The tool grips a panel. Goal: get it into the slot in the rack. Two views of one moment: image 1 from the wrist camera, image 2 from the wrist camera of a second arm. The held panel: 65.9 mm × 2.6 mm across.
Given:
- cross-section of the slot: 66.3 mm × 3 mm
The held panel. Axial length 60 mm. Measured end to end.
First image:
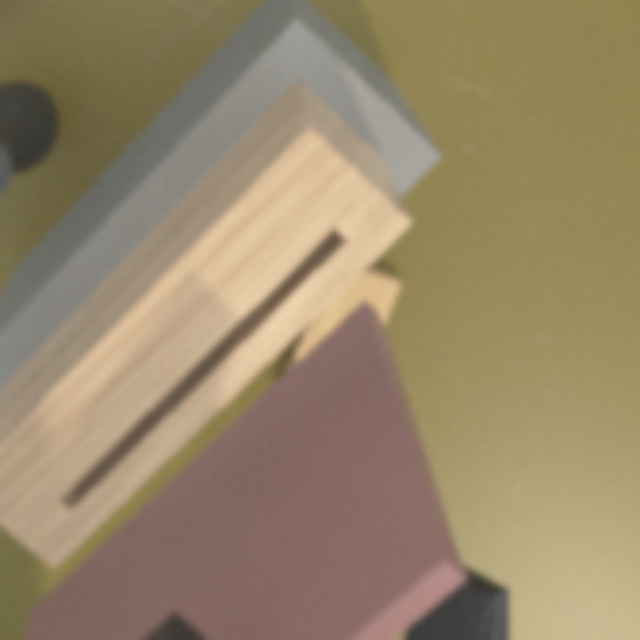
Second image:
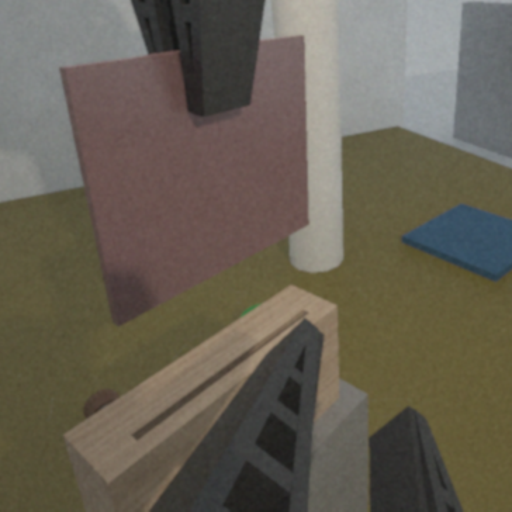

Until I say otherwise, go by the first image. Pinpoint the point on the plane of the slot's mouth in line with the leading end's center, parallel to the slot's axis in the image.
[204, 368]

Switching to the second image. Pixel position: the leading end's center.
[226, 266]

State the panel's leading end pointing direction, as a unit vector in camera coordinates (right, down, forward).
[0.00, 0.92, 0.39]

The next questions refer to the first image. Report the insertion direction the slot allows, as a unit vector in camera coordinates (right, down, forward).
[0.07, -0.28, 0.96]

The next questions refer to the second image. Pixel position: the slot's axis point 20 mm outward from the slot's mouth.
[226, 309]

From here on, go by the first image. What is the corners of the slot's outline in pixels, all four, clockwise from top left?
[58, 500], [334, 227], [348, 240], [71, 511]

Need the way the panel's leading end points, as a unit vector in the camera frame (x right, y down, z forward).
[0.05, -0.30, 0.95]

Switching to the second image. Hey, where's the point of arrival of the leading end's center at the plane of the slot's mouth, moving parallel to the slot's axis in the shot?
[237, 361]

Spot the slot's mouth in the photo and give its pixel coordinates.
[233, 364]

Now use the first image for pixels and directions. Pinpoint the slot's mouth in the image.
[197, 375]

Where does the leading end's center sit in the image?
[196, 466]

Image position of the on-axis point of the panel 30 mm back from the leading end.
[191, 598]

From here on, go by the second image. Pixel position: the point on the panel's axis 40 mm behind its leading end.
[213, 128]

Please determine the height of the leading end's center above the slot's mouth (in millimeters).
33.4 mm

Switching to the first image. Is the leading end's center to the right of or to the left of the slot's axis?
Right

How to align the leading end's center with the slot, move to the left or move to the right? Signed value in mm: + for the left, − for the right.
+1.0

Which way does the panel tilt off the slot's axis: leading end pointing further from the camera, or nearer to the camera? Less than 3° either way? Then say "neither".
neither

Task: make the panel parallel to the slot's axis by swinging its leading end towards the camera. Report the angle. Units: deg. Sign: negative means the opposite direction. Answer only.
-1

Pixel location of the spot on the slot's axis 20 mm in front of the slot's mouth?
[192, 431]

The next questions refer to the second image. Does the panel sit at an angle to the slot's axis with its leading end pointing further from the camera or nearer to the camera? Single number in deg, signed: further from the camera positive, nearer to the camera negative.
+1
